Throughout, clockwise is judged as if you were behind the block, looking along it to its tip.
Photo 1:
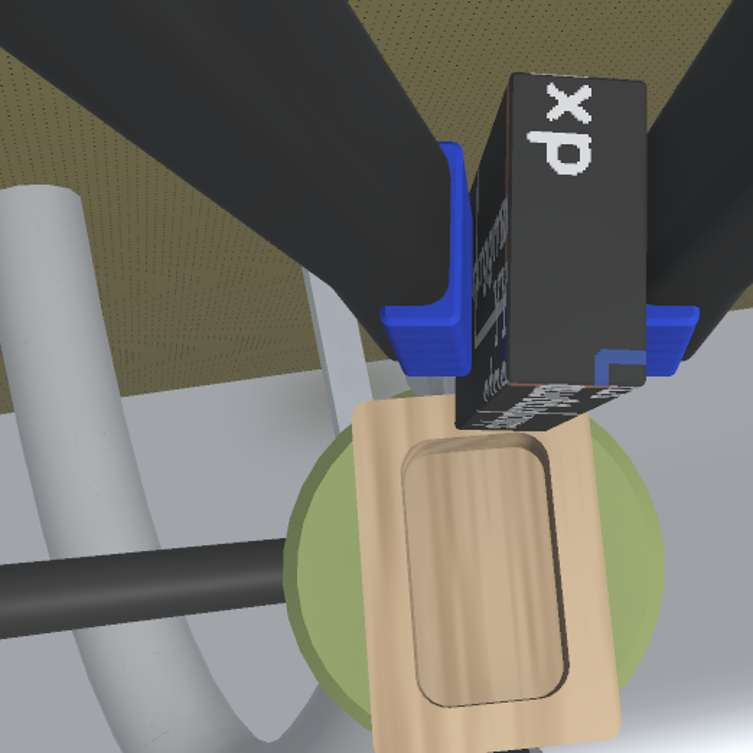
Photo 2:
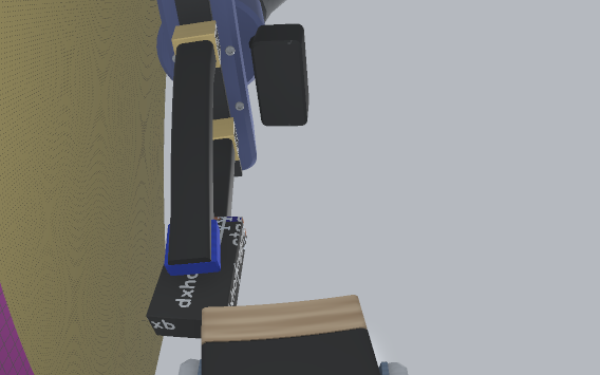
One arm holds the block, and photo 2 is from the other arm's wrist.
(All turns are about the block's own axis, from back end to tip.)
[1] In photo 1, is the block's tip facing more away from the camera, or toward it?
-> away

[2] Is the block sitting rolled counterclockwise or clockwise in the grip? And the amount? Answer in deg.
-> clockwise, 1°
